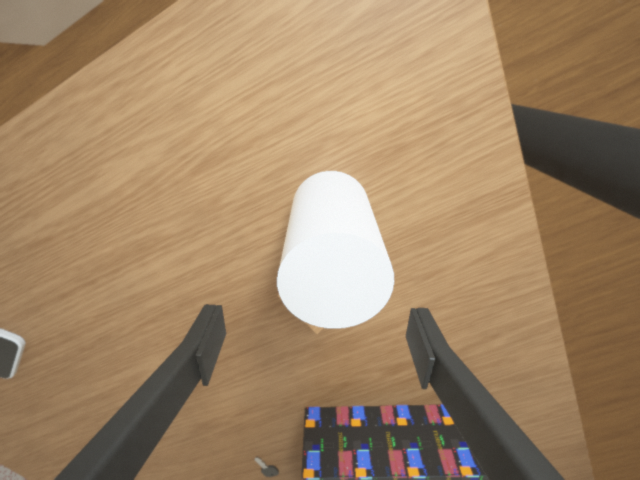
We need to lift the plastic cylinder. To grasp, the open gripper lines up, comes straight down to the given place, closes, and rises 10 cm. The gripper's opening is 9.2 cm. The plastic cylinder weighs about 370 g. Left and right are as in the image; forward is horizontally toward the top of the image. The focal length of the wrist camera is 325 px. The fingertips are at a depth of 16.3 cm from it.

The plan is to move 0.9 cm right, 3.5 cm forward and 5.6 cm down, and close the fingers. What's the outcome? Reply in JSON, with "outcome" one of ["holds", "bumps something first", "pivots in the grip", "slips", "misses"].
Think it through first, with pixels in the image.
Open fingertips: (255, 210) and (408, 213)
Their height above the table: 8.8 cm
Way in: clear.
The fingers overlap it by 2.7 cm from their tips.
They meet a corner or a slope.
That's too steep for friction to hold.
Answer: {"outcome": "slips"}
